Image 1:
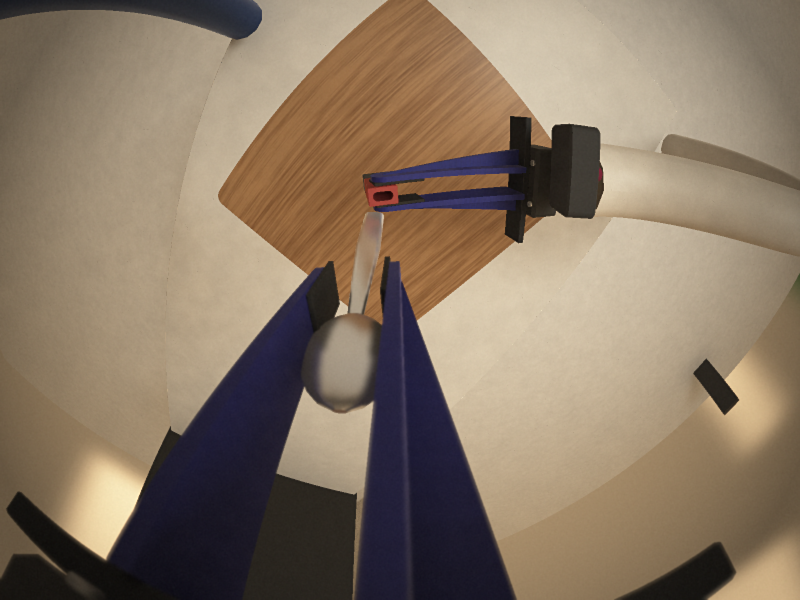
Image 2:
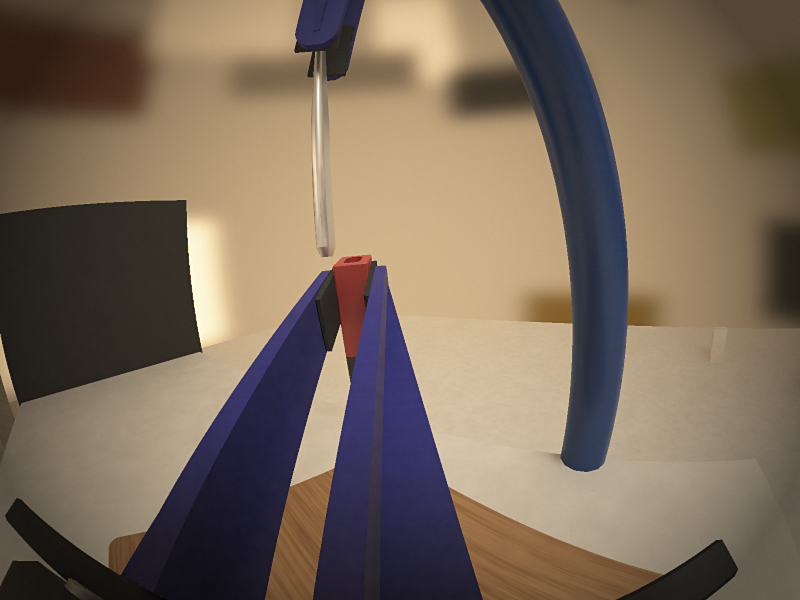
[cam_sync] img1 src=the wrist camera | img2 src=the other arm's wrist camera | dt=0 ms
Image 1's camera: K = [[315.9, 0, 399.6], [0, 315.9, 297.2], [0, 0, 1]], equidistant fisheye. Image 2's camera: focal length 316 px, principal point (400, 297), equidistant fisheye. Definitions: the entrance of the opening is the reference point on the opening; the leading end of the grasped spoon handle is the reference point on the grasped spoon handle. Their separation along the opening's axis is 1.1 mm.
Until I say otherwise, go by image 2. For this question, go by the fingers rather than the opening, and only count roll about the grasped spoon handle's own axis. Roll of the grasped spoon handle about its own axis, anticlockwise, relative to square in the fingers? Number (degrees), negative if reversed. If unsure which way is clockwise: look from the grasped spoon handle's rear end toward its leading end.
-8

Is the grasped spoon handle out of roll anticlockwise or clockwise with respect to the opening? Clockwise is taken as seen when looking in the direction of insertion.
Clockwise

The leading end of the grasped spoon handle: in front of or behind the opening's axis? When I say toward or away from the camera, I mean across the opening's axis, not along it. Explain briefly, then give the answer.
Image 2: leading end at (327, 256), opening at (353, 259)
Image 1: leading end at (374, 214), opening at (383, 196)
Let g be the gap along the axis, d the offset away from image 2's camera, and s the offset to the right in image 2
s ≈ -10.2 mm
In image 2 it looks 2.4 mm out along the axis: 0.99 g + 0.15 d + 0.01 s = 2.4
In image 1 it looks -10.5 mm across the axis (right is positive): -0.99 d + 0.17 s = -10.5
Solving: g = 1.2 mm, d = 8.9 mm
Answer: Behind

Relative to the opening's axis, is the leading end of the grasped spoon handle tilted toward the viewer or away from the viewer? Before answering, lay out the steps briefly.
Leading end at (327, 256)
50 mm back along its center line: (320, 141)
If it were straight, that would be at (315, 136)
The difference has a component of 4.1 px away from the viewer
At about 0.56 px/mm, that's 4.1 / 0.56 = 7.3 mm
Its rear end leans asin(7.3 / 50) = 8° that way, so its leading end points toward the viewer
Answer: Toward

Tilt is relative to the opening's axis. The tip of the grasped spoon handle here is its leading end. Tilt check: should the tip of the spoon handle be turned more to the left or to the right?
right

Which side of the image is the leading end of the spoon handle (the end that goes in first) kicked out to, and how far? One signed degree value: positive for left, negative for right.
2°
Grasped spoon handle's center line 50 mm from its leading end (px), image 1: (369, 242)
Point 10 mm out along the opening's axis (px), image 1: (385, 199)
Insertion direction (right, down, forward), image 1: [-0.17, -0.53, 0.83]
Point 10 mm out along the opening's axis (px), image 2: (350, 233)
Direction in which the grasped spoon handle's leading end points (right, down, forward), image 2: [0.07, 0.99, 0.13]
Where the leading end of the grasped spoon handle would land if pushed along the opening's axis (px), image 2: (327, 259)
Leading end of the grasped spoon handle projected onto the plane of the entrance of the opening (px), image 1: (374, 213)
